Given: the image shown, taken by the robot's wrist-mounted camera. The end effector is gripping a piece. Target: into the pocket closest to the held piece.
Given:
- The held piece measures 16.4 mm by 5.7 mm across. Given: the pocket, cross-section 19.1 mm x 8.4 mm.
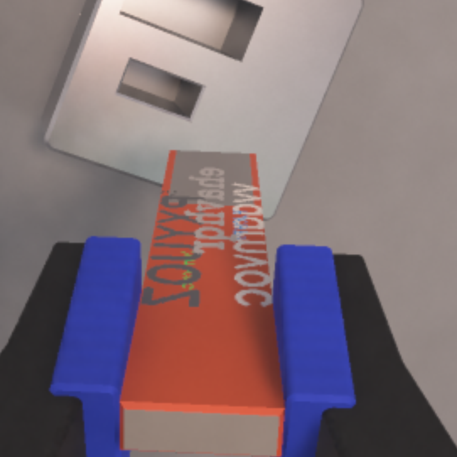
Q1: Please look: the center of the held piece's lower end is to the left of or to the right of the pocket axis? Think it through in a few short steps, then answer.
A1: Tip at [212, 165], pocket at [161, 90]
Gap along the axis ≈ 44.7 mm
Pushed straight in, it lands at [170, 115]
Its miss has a component of 8.7 px right
Scale that way ≈ 4.06 px/mm
Offset = 8.7 / 4.06 = 2.1 mm
=> Right
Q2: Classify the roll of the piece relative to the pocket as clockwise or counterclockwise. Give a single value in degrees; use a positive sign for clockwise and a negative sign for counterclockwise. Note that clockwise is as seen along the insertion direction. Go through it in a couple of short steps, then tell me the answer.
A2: Across its tip, its midline runs from [172, 163] to [252, 166]
Matched to the pocket, that would run from [175, 150] to [248, 179]
So it's rolled about 21° counterclockwise
=> -21
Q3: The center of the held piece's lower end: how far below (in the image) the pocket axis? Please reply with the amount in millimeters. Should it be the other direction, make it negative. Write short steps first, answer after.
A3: Tip at [212, 165], pocket at [161, 90]
Gap along the axis ≈ 44.7 mm
Pushed straight in, it lands at [170, 115]
Its miss has a component of 25.1 px toward the bottom of the picture
Scale that way ≈ 4.02 px/mm
Offset = 25.1 / 4.02 = 6.2 mm
=> 6.2
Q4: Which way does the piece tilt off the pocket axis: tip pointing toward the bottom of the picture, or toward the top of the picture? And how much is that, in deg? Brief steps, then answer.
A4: Tip at [212, 165]
50 mm back along its center line: [206, 295]
If it were straight, that would be at [298, 268]
The difference has a component of 23.6 px toward the bottom of the picture
At about 7.04 px/mm, that's 23.6 / 7.04 = 3.4 mm
Its tail end leans asin(3.4 / 50) = 4° that way, so its tip points toward the top of the picture
=> Up, 4°
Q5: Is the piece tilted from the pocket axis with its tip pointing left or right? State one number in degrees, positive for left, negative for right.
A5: -14
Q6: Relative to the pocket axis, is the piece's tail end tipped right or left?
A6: Left
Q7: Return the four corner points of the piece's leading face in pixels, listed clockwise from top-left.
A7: [172, 151], [252, 155], [251, 178], [172, 174]
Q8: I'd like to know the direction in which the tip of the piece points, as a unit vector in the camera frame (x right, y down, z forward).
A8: [0.02, -0.28, 0.96]
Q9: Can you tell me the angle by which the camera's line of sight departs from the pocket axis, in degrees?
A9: 14°
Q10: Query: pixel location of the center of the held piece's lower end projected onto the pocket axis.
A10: [201, 134]
